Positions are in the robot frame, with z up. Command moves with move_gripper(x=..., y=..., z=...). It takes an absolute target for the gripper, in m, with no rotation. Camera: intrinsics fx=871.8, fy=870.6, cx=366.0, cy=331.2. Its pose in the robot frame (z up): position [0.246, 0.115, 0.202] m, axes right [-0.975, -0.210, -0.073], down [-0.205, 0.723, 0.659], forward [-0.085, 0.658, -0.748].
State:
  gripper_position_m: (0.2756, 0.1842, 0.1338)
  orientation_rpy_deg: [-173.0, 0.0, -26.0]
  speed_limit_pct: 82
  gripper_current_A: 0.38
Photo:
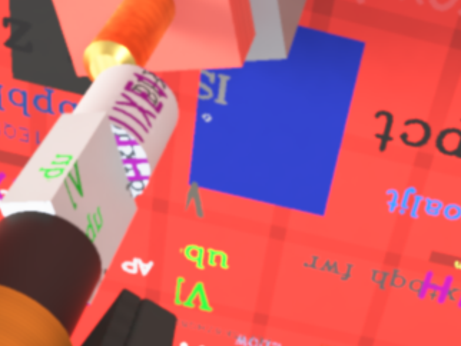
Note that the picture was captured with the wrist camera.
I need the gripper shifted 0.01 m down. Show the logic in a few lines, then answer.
Now at (0.2756, 0.1842, 0.1338)
Move by (0.0000, 0.0000, -0.0100)
x: 0.2756 + 0.0000 = 0.2756
y: 0.1842 + 0.0000 = 0.1842
z: 0.1338 - 0.0100 = 0.1238
Final answer: move_gripper(x=0.2756, y=0.1842, z=0.1238)
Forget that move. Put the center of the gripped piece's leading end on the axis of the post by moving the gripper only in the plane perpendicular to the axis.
move_gripper(x=0.2838, y=0.1874, z=0.1338)
